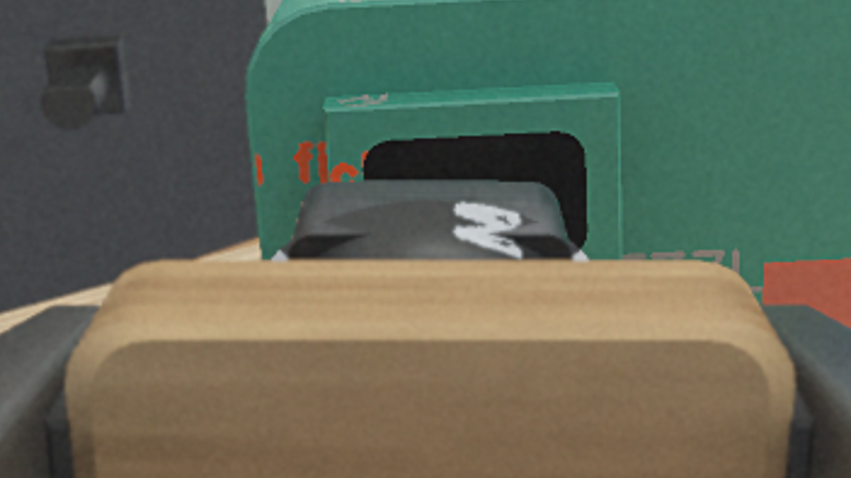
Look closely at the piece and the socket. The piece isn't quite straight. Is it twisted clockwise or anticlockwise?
clockwise

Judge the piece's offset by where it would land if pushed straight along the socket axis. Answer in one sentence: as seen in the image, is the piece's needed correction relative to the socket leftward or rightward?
Its needed correction is rightward.

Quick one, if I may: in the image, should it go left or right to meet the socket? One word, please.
right

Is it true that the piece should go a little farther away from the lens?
Yes
